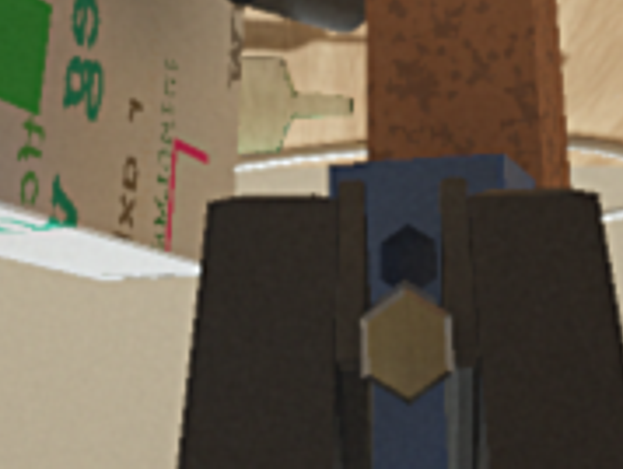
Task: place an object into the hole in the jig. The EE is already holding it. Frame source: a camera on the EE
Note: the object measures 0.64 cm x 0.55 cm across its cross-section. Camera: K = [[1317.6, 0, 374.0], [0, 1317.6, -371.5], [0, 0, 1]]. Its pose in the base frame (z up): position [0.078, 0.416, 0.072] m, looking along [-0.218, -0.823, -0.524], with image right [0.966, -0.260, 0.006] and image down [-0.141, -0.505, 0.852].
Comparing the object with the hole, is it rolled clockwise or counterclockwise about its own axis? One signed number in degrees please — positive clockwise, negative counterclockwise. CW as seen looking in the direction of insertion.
-1
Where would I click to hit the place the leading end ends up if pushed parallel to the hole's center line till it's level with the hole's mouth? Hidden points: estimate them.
(408,315)
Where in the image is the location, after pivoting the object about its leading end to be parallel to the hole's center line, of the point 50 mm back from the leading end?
(219,260)
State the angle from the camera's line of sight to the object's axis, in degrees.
2°
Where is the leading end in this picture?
(406,314)
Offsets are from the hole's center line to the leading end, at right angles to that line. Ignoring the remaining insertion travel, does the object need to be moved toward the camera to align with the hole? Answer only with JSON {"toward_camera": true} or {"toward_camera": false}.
{"toward_camera": false}
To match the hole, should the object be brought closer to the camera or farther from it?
Farther
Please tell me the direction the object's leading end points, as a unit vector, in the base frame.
[-0.24, -0.97, -0.10]
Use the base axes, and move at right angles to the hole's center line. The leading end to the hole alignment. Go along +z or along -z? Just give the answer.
-z
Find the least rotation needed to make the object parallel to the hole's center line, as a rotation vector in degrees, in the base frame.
[-6, 0, 15]
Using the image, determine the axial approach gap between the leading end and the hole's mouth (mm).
1.1 mm
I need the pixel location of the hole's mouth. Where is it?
(408,260)
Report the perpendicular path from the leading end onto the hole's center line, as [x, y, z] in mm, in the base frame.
[0.0, 0.0, -5.1]
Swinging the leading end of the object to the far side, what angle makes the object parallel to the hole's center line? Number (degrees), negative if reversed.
-16
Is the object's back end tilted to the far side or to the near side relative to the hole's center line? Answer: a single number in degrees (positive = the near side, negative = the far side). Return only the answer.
16
